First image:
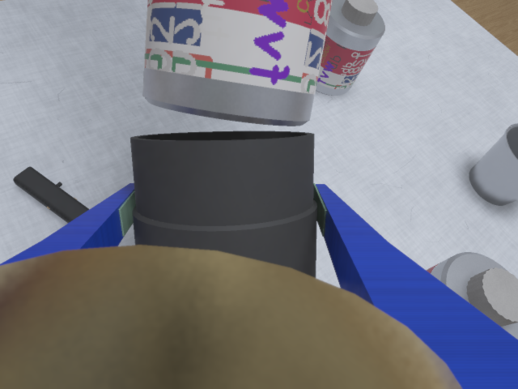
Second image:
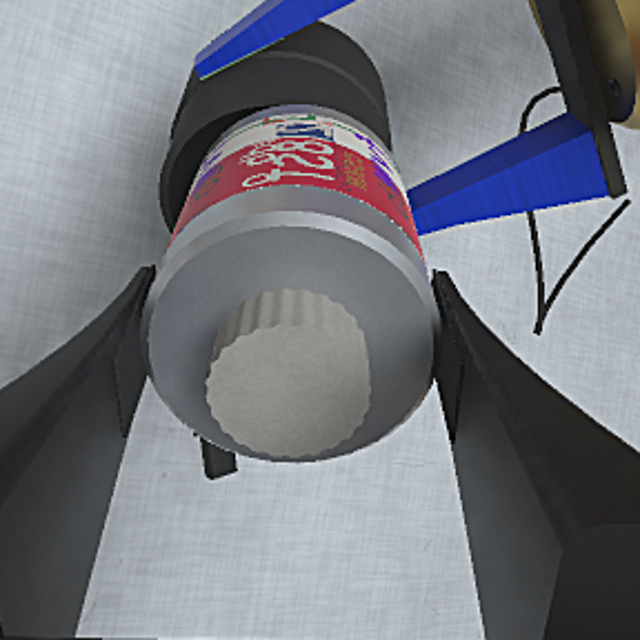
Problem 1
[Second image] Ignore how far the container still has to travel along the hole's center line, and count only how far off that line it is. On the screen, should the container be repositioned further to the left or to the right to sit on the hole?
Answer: It should be repositioned further to the left.
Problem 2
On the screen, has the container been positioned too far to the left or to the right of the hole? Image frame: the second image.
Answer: It has been positioned too far to the right.
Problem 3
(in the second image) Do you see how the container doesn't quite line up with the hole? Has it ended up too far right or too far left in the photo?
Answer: It's ended up too far right.
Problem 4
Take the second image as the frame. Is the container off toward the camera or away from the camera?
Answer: toward the camera
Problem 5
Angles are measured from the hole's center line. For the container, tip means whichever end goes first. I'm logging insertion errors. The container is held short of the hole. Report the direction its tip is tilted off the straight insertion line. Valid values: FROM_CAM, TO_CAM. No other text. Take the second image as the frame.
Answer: FROM_CAM
